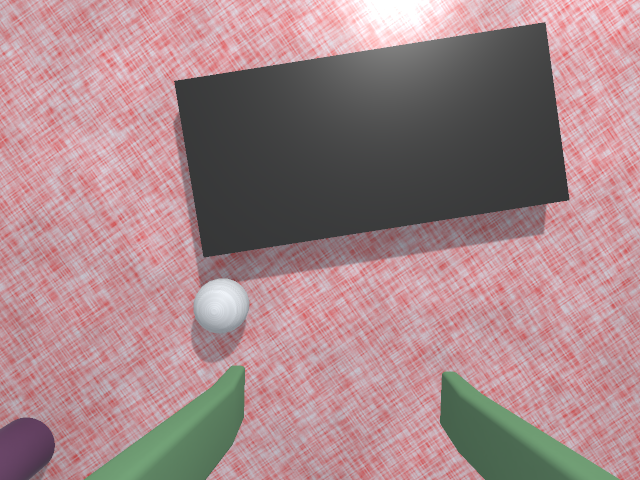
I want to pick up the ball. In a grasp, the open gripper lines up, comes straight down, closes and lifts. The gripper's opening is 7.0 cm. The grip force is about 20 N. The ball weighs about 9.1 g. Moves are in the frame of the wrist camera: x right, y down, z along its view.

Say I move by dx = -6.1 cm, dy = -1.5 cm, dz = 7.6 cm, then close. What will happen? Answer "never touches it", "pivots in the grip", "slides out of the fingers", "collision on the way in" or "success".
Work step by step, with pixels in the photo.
Open fingertips: [163, 309] and [288, 313]
Their height above the table: 1.8 cm
Way in: clear.
The fingers overlap it by 1.3 cm from their tips.
Width at the pads: 2.9 cm
Once gripped, the pads press on it about 10° from head-on.
Weight: about 9.1 g
Center of mass: [221, 305], 0.3 cm horizontally from the middle of where it's gripped
The pads can hold that.
Answer: success
